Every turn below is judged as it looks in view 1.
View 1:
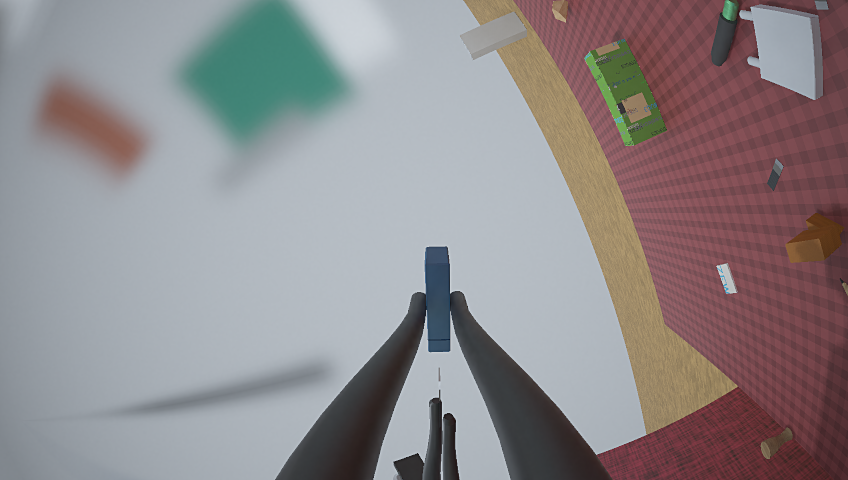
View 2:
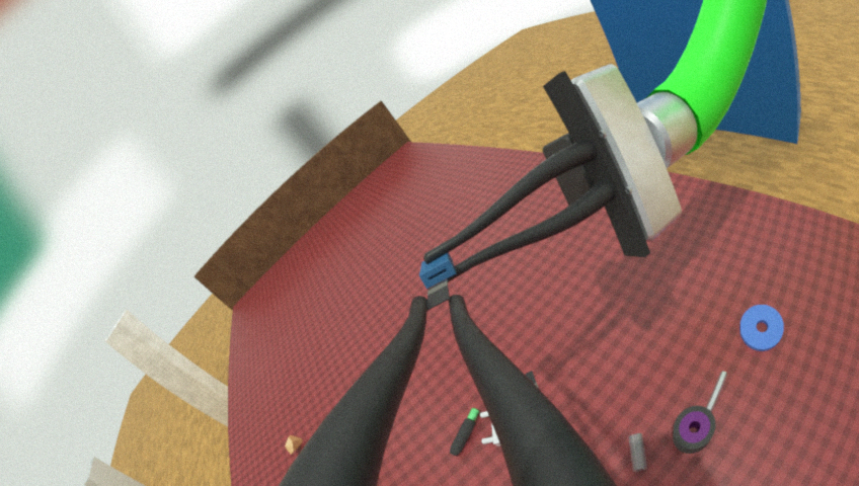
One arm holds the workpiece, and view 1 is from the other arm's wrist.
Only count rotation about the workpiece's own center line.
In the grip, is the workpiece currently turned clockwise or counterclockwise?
Clockwise
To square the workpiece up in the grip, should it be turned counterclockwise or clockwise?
Counterclockwise
